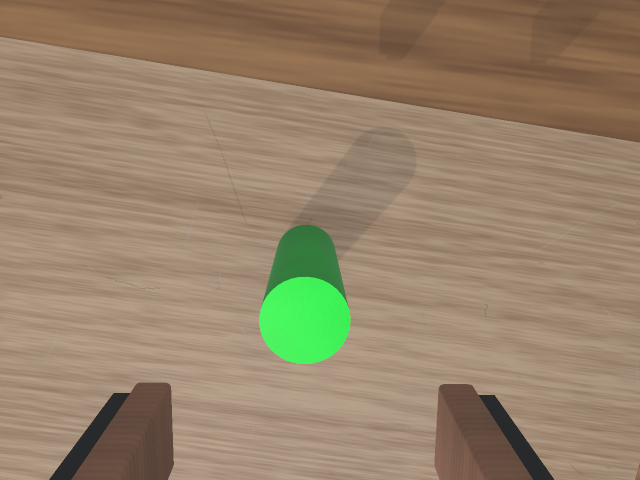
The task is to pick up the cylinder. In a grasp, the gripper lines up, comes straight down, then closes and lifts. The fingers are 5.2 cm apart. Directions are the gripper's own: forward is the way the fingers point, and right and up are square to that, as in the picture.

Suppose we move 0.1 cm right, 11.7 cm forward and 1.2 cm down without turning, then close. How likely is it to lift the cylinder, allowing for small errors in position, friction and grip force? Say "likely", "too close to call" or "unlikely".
likely

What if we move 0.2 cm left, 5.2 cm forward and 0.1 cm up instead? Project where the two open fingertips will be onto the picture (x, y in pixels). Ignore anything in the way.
(208, 332) and (390, 333)

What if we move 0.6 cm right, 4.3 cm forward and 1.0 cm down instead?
(232, 381) and (421, 382)
